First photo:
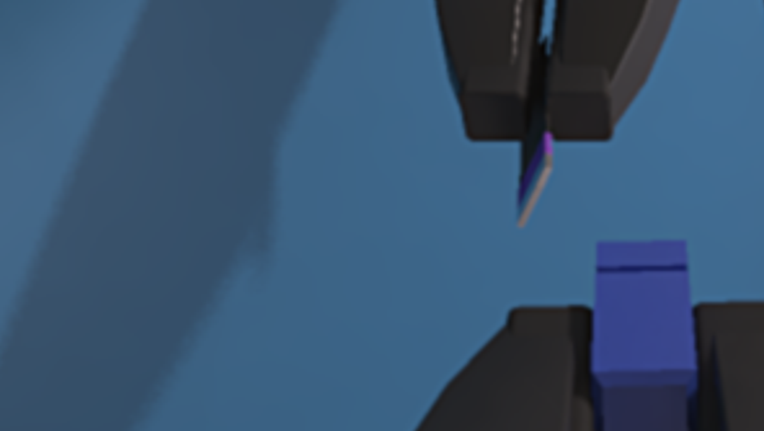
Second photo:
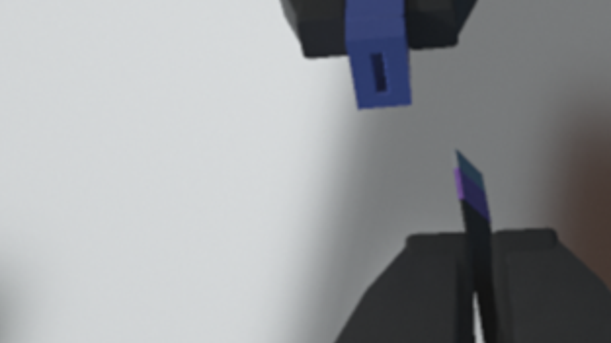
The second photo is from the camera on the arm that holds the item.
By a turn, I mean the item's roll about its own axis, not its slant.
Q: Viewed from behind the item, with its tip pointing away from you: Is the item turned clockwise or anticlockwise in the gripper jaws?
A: anticlockwise
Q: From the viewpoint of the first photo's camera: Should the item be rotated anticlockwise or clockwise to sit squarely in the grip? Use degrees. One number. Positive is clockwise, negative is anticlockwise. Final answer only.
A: -26
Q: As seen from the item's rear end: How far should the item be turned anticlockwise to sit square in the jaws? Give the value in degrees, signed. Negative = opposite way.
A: -26
